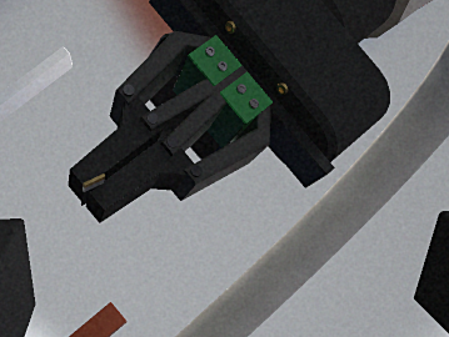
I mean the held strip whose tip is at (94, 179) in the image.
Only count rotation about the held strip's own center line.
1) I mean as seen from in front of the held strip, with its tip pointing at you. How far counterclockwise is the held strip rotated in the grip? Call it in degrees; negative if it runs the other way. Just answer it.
-12.7
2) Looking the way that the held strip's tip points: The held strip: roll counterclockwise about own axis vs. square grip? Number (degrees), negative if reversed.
12.7
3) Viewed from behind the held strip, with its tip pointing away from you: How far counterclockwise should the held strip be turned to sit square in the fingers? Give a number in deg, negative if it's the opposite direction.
-12.7
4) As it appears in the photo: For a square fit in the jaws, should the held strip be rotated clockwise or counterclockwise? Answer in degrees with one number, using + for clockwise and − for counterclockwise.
-12.7
